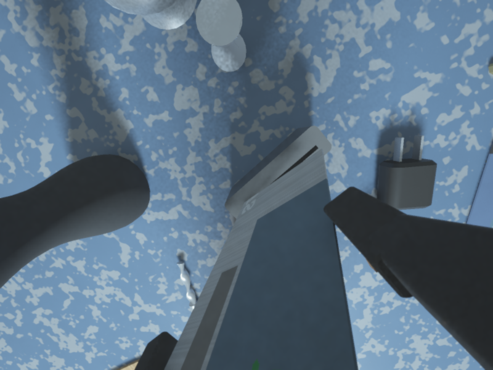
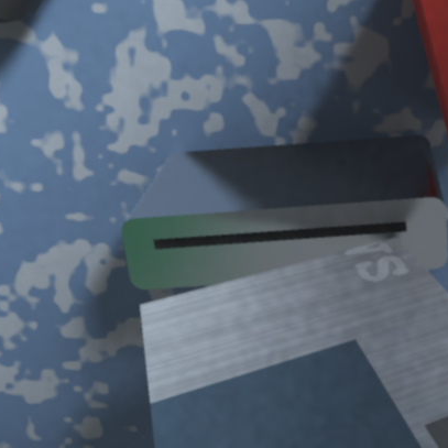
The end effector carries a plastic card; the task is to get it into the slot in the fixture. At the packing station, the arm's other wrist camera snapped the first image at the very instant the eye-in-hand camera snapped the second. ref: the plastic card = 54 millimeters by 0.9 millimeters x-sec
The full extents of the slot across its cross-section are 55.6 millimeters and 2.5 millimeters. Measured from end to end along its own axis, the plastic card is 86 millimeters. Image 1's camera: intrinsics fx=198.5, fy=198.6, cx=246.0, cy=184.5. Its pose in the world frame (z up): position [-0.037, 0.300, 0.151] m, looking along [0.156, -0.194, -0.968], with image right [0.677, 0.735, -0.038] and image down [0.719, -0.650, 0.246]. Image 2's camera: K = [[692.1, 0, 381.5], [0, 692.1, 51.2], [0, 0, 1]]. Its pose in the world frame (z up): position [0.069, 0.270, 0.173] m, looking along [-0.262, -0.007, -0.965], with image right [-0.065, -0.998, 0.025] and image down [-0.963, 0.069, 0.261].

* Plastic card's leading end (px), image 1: (278, 179)
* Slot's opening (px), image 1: (279, 178)
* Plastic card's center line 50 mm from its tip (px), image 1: (259, 249)
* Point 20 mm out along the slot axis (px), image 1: (284, 187)
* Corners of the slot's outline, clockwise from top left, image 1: (243, 206), (315, 144), (318, 148), (246, 209)
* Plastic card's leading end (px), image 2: (276, 270)
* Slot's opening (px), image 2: (280, 235)
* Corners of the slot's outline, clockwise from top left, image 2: (153, 239), (406, 221), (406, 231), (155, 249)
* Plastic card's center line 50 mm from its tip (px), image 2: (358, 433)
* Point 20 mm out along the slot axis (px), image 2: (268, 289)
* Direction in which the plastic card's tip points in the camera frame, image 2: [-0.37, -0.17, 0.91]
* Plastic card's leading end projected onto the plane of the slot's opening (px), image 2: (281, 245)
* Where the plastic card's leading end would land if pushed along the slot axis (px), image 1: (276, 175)
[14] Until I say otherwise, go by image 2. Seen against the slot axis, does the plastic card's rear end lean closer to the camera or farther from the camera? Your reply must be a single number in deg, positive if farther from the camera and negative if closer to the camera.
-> -9
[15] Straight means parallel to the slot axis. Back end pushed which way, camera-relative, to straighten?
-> Away from the camera.
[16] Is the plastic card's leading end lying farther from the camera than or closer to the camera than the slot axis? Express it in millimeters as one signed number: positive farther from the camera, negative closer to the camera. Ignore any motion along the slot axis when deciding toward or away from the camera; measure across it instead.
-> 2
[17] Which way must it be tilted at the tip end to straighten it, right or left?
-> right
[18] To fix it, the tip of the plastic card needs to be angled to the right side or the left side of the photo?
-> It needs to be angled to the right side.
